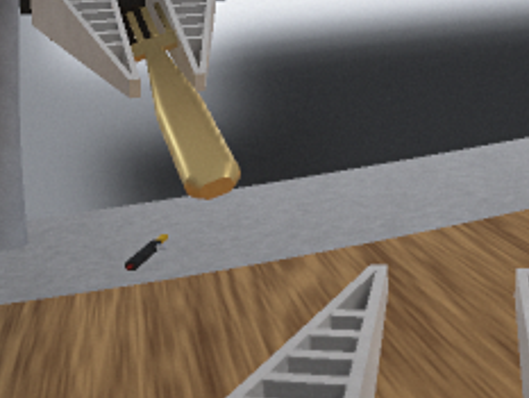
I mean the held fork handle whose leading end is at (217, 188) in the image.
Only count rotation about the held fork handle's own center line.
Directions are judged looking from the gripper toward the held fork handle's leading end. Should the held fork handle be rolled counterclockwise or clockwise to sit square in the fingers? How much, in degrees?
17° counterclockwise

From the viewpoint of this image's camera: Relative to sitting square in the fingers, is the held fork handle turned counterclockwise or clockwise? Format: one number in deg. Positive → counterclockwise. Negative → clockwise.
17
